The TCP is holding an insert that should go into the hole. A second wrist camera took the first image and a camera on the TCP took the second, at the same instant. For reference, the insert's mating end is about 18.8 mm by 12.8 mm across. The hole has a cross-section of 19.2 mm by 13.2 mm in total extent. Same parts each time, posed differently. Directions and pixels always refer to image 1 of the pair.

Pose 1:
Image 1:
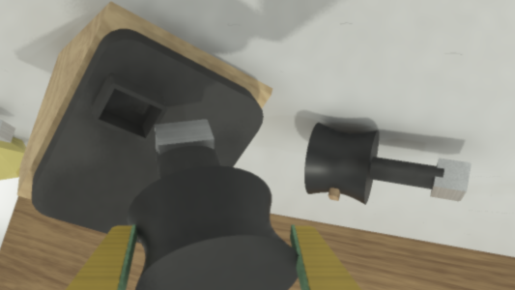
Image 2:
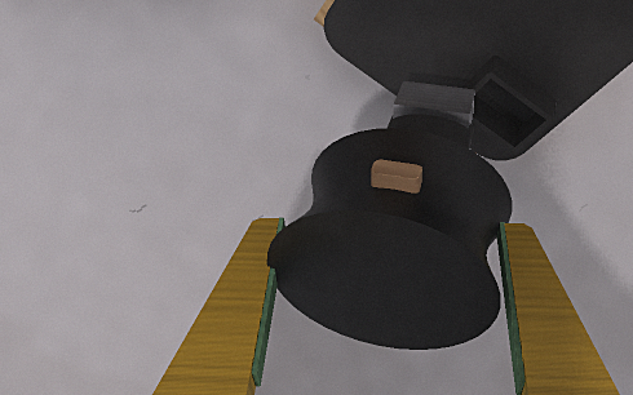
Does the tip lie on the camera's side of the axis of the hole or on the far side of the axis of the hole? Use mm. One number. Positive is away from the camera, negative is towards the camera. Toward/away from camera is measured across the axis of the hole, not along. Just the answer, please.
+9.4
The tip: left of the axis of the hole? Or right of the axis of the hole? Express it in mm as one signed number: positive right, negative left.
+14.9
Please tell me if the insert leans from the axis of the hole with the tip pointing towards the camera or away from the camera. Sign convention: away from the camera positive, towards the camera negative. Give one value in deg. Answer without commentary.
-4
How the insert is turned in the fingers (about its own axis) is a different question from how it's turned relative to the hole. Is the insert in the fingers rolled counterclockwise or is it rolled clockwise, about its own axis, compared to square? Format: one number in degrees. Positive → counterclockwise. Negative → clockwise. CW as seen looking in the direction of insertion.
-1
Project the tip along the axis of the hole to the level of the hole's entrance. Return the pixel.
(176, 123)

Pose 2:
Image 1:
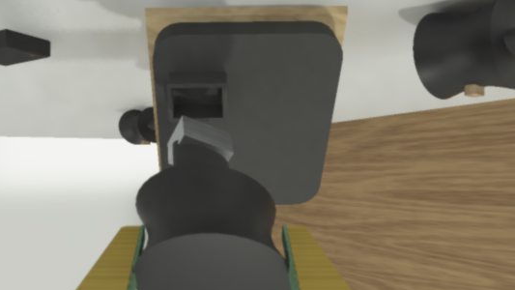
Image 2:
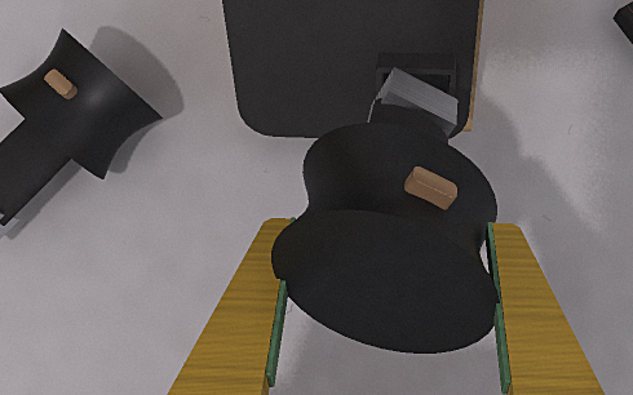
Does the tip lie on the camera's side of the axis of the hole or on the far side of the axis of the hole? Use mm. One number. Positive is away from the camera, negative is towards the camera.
+6.2
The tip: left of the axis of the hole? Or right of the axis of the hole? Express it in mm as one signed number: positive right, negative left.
+0.2
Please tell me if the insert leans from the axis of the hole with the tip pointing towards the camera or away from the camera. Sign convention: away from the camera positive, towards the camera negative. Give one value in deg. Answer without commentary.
0
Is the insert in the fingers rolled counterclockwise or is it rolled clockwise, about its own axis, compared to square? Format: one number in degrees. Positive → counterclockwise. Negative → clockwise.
-27
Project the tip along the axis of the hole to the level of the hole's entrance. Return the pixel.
(198, 117)

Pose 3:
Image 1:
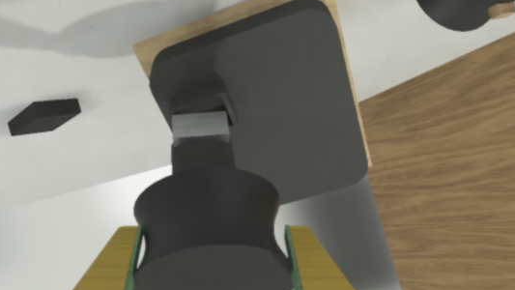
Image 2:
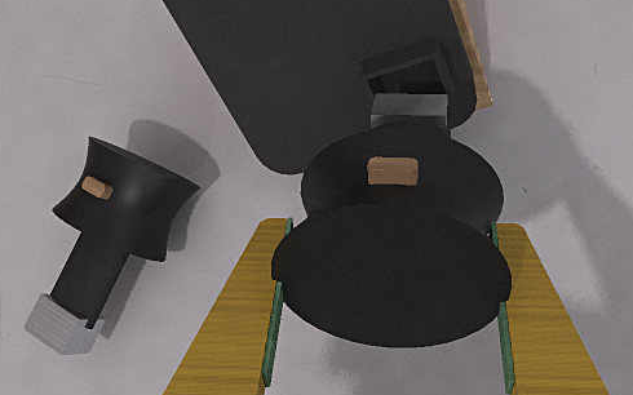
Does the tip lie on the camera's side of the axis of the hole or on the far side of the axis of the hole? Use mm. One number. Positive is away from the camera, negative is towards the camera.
-2.4
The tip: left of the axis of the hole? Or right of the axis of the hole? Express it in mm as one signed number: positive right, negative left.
-1.2
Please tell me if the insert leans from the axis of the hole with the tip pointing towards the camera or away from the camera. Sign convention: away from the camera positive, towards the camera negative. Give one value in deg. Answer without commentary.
-5
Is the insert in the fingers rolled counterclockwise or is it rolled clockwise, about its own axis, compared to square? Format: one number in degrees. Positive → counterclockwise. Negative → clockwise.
+2
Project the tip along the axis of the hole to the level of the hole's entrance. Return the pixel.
(200, 113)
